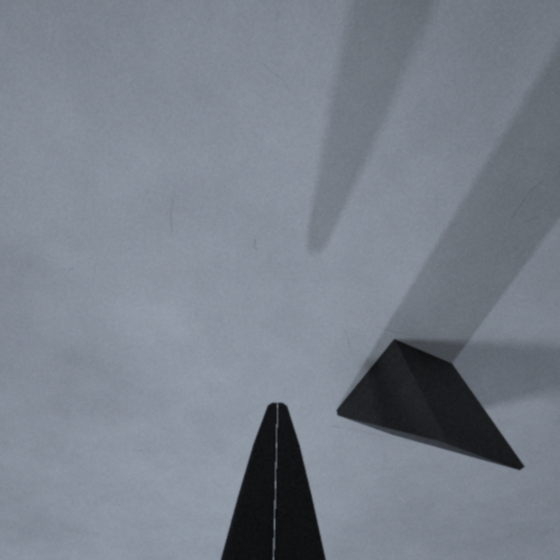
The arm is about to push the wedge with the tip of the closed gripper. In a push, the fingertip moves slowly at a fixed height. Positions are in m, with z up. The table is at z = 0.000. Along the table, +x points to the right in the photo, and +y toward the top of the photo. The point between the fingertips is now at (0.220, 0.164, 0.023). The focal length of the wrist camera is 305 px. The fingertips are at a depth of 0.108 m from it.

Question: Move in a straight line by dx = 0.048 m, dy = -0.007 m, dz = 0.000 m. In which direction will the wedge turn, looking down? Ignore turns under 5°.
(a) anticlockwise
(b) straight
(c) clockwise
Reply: b
